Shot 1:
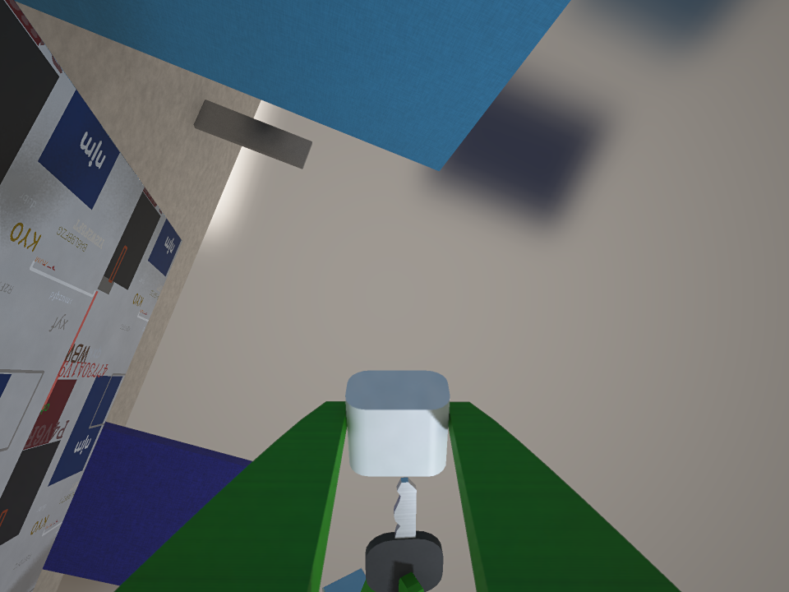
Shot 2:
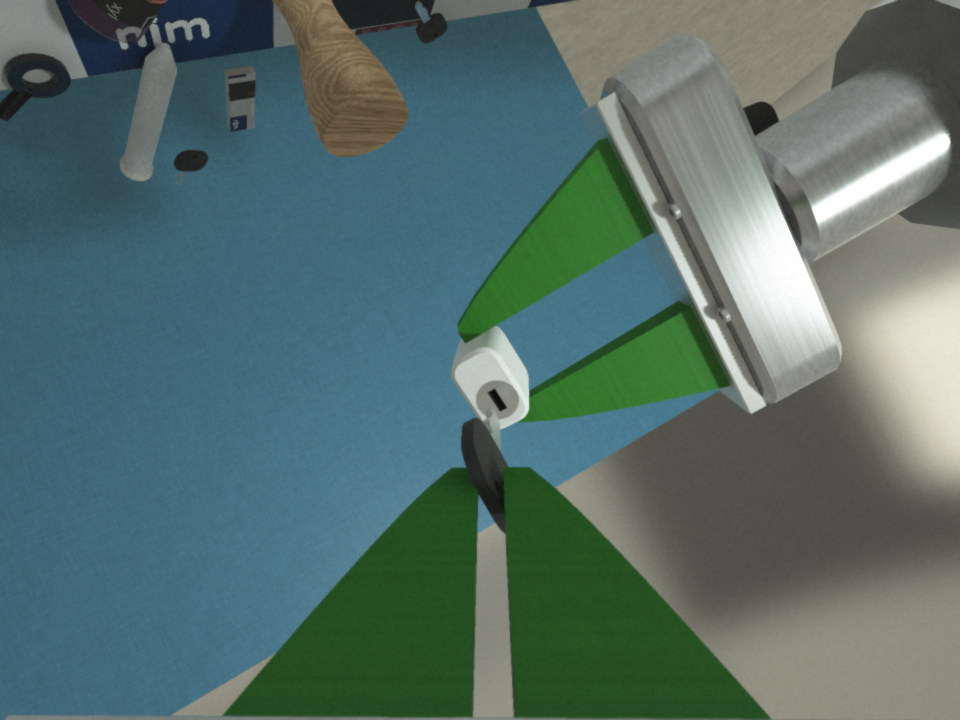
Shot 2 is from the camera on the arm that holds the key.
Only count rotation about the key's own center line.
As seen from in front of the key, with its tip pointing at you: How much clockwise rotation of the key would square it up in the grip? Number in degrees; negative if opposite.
-26
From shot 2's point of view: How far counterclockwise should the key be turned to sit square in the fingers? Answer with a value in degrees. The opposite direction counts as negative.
-26
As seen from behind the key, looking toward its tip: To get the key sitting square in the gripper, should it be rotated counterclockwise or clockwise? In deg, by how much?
Clockwise, 26°
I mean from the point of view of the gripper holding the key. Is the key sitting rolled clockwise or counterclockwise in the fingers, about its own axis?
Counterclockwise
